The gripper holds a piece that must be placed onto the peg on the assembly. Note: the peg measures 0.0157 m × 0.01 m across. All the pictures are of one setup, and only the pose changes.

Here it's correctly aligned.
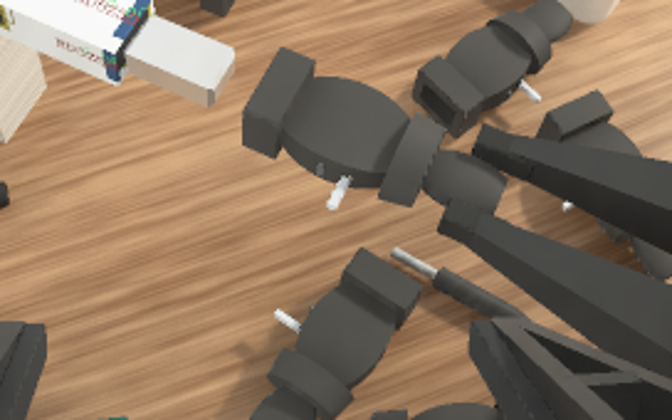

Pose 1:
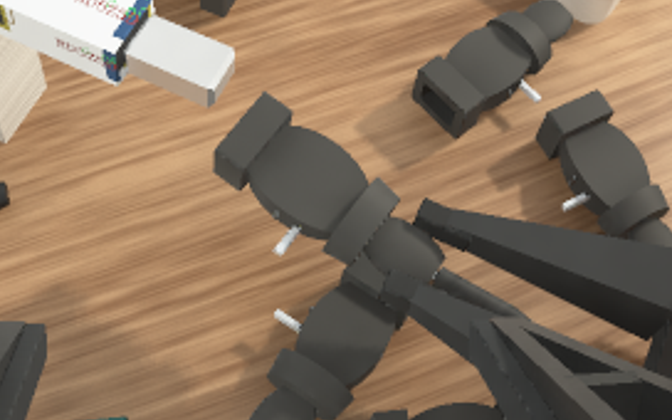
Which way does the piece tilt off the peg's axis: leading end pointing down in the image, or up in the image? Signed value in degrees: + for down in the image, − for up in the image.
-12.2
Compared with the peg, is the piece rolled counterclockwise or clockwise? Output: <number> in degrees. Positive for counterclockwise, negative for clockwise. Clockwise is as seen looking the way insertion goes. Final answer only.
6.6
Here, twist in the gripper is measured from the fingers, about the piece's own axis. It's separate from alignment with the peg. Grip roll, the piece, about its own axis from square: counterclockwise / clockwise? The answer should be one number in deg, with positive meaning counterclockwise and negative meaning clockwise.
7.2
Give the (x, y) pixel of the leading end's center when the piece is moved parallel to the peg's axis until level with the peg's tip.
(223, 125)

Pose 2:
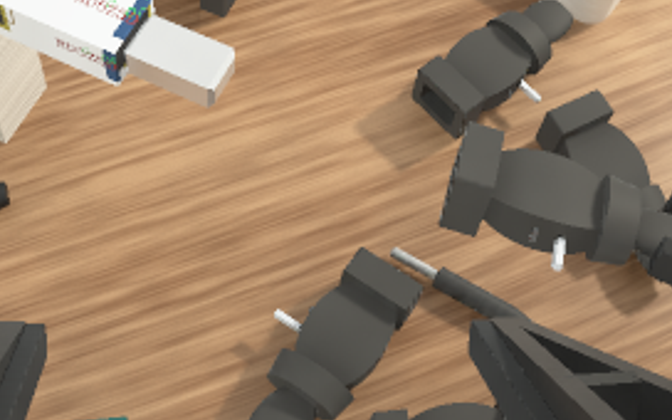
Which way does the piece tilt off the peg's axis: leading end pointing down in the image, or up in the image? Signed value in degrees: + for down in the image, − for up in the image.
6.5
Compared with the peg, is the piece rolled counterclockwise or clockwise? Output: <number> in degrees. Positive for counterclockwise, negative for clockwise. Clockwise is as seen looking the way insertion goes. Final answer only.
-17.5
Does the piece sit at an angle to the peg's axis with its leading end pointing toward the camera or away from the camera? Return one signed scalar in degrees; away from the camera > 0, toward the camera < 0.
-4.2
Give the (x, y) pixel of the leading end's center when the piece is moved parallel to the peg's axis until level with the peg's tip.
(225, 74)

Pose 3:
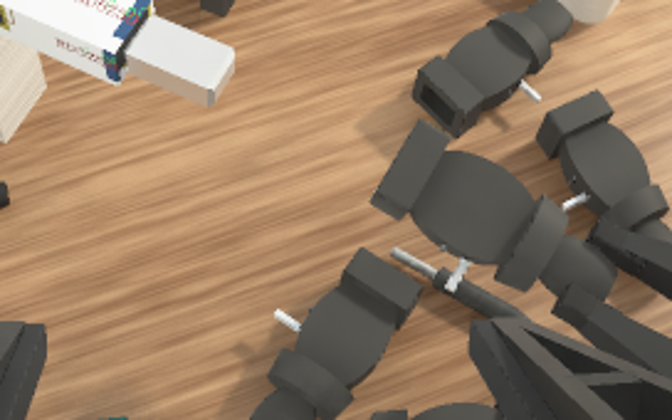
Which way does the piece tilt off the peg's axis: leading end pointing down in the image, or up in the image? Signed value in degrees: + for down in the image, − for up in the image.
-7.5
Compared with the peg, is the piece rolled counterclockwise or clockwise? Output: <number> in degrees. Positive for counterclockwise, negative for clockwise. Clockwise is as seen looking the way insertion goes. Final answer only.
16.9
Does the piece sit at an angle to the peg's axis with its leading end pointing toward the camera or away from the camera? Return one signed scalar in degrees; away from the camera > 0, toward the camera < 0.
-5.2
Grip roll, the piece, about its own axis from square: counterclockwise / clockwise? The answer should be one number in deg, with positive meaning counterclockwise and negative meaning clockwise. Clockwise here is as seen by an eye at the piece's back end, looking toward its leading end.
16.6
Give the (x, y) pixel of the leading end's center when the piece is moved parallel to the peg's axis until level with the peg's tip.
(228, 89)

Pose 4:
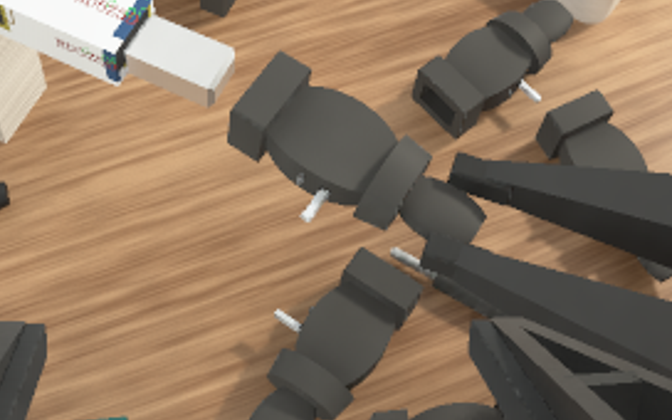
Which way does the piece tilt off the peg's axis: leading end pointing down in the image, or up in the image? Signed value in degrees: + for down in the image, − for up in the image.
-8.1
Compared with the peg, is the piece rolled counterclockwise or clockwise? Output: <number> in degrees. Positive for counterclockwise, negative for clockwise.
0.0
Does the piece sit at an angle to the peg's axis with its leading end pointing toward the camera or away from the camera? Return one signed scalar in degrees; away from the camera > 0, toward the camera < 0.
0.6
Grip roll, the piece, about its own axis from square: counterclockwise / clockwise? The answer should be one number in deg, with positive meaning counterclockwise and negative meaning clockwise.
0.7
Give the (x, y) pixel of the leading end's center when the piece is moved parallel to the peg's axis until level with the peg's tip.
(221, 83)

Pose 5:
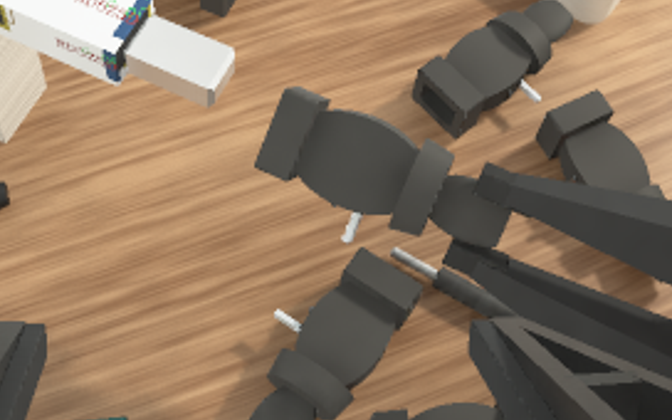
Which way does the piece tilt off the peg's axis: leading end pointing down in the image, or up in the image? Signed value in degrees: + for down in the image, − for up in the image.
0.0
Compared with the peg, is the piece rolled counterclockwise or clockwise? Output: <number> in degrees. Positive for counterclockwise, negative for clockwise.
38.2
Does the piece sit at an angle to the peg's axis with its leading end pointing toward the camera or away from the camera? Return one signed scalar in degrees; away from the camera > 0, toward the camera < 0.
0.0
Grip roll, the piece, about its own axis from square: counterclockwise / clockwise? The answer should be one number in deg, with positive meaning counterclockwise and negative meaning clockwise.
-16.3
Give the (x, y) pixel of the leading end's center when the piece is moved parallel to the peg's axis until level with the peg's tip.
(226, 104)

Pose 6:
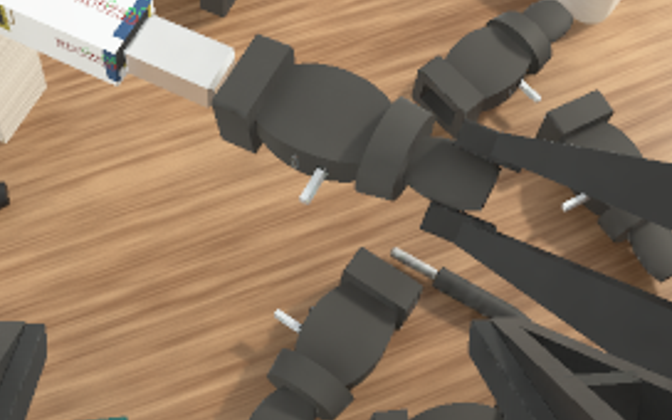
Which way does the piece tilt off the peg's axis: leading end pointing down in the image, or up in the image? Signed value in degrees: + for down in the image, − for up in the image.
1.1
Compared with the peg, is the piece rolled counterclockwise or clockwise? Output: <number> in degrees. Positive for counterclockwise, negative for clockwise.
3.1
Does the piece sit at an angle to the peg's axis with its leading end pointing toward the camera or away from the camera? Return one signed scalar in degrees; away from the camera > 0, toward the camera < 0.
8.7
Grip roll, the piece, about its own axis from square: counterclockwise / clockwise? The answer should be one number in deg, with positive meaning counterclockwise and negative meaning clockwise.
-31.4
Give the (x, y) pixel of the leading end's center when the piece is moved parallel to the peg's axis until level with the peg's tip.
(210, 74)

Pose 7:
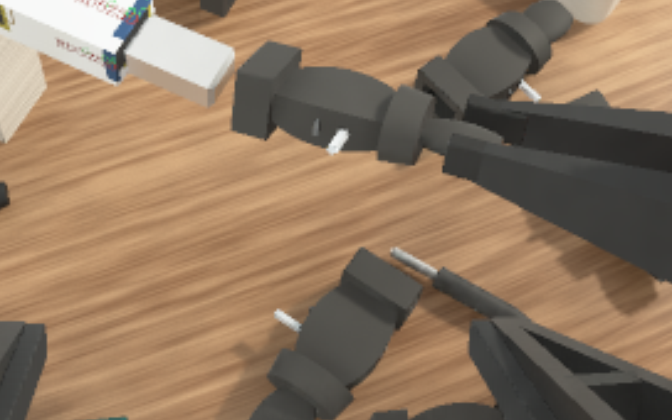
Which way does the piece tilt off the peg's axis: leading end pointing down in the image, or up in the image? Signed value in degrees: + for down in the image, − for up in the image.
8.0
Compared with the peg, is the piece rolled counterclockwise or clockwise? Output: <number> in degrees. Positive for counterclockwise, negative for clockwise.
-28.8
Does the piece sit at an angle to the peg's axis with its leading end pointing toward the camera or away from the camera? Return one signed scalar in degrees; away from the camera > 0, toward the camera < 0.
3.4
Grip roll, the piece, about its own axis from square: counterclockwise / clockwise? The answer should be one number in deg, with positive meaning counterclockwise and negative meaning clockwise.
0.0
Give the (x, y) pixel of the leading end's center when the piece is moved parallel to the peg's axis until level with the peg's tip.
(227, 75)
